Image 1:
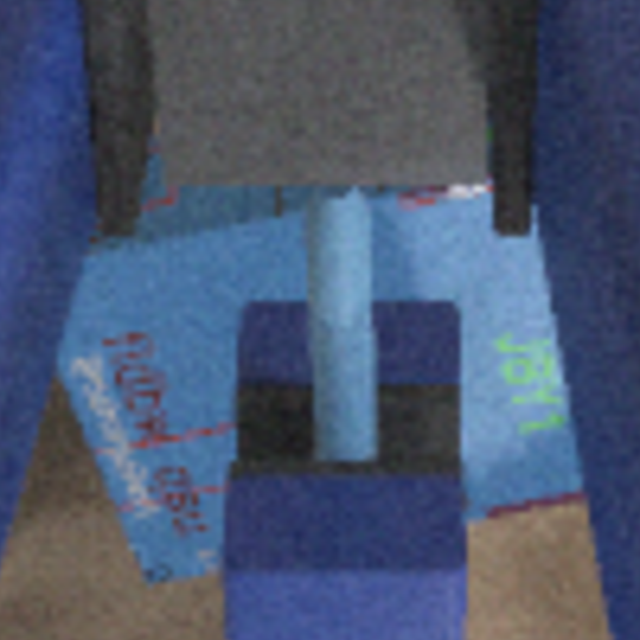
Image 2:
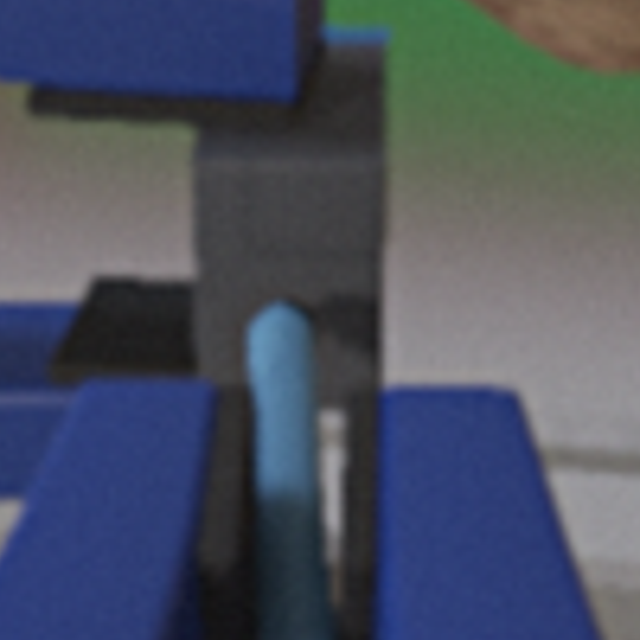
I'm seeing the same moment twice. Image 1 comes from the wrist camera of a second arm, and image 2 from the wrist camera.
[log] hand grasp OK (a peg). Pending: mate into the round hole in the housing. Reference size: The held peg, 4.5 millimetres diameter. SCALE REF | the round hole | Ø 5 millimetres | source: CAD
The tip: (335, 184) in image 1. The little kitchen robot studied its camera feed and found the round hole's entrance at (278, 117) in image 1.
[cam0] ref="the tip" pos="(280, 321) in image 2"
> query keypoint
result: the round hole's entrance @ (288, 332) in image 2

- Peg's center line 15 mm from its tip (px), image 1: (341, 327)
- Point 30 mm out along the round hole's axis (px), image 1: (293, 421)
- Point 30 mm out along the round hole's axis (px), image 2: (269, 534)
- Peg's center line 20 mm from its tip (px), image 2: (287, 451)
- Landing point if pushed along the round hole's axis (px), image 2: (284, 287)
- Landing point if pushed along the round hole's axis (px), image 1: (333, 120)

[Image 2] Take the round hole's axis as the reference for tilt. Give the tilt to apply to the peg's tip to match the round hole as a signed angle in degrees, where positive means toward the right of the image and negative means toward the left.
+4°

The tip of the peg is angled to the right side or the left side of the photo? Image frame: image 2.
It is angled to the left side.

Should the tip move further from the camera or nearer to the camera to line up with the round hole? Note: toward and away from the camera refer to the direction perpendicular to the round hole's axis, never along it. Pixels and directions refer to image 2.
Further
